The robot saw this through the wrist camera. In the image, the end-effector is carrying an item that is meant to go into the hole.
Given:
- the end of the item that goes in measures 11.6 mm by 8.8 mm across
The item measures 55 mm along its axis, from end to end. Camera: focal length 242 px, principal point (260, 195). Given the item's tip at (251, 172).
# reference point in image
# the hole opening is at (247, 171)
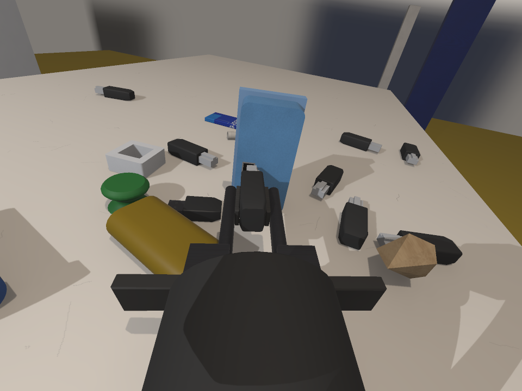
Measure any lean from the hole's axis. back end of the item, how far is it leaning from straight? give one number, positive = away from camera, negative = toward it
-4°
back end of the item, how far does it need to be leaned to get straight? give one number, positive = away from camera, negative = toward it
+4°
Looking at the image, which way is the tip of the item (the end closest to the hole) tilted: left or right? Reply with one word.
left
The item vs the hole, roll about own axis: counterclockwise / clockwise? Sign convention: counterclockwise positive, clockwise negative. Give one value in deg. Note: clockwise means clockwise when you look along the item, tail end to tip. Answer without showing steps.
4
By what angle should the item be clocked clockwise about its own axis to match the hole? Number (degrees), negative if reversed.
4
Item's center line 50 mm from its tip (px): (252, 215)
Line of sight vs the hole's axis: 30°
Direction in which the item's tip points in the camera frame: [-0.05, -0.52, 0.85]
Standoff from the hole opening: 3.5 mm
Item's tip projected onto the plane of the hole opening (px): (251, 170)
